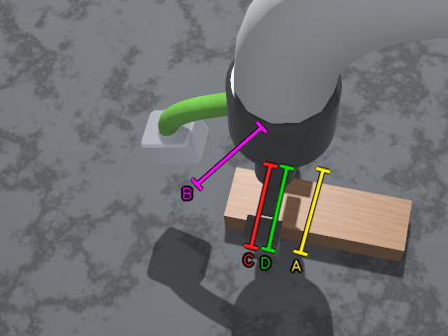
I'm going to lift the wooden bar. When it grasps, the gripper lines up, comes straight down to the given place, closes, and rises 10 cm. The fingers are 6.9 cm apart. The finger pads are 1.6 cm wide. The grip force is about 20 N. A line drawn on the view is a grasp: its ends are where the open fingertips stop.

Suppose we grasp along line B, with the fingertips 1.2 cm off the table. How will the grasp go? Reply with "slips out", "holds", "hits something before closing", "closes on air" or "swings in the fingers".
closes on air
